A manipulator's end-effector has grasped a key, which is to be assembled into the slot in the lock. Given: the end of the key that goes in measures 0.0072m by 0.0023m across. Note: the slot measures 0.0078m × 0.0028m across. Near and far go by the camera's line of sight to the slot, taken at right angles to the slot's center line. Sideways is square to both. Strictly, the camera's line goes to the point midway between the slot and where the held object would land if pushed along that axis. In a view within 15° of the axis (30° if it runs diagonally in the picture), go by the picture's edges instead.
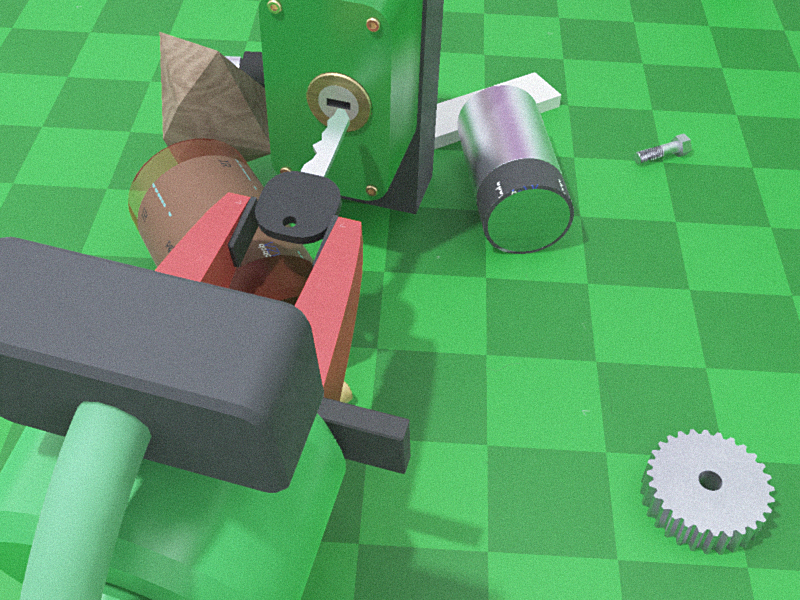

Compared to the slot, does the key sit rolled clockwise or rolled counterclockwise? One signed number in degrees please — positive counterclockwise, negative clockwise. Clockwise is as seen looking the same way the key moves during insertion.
0
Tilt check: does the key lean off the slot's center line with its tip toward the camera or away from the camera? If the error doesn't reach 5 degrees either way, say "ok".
toward
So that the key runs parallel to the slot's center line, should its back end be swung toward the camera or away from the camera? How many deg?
toward, 10 degrees
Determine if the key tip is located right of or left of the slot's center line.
right
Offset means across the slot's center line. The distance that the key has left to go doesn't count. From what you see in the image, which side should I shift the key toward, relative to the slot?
The left
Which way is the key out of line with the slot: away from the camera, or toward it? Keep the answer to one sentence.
It is out of line toward the camera.
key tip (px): (341, 111)
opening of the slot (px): (338, 103)
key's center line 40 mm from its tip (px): (296, 211)
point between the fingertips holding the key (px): (297, 216)
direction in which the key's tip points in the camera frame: [0.28, -0.81, 0.52]
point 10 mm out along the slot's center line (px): (327, 122)
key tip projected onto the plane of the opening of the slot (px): (347, 101)
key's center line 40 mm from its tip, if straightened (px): (295, 192)
